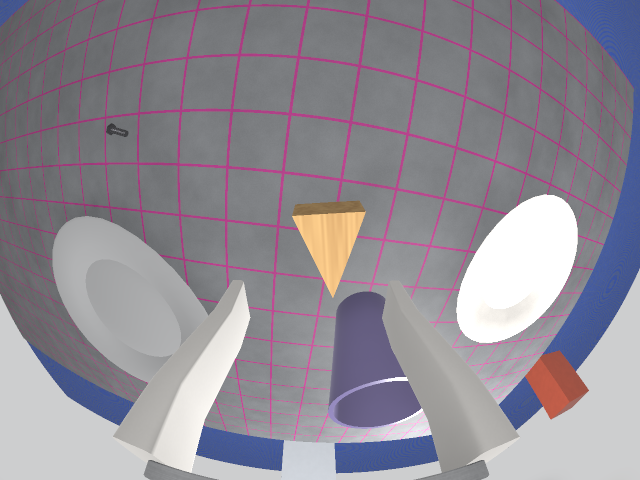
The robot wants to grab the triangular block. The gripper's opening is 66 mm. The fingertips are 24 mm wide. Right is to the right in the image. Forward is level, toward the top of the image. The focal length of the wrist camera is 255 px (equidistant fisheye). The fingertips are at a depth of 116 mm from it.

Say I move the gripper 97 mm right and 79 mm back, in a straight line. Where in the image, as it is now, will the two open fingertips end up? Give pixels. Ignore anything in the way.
[410, 384] and [485, 369]

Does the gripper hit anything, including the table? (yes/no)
yes

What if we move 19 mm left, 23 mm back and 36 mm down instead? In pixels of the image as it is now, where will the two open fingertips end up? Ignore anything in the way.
[236, 293] and [338, 295]

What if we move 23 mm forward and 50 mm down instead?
[262, 218] and [370, 219]

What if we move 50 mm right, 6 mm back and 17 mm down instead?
[348, 290] and [456, 285]

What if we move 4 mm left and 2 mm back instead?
[240, 303] and [377, 304]

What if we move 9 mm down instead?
[251, 289] and [381, 289]

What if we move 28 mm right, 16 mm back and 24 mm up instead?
[304, 362] and [445, 352]

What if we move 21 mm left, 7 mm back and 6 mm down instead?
[214, 302] and [340, 306]

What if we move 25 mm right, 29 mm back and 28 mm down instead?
[304, 310] and [406, 308]
